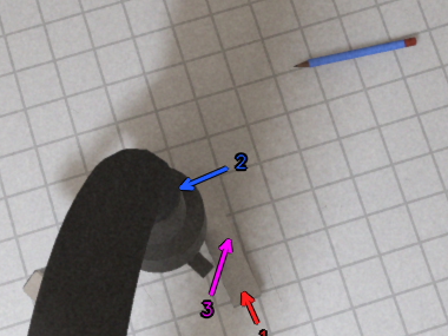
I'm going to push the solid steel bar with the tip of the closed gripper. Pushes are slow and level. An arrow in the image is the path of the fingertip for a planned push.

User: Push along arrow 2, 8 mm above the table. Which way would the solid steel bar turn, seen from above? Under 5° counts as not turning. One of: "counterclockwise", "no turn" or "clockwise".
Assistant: counterclockwise
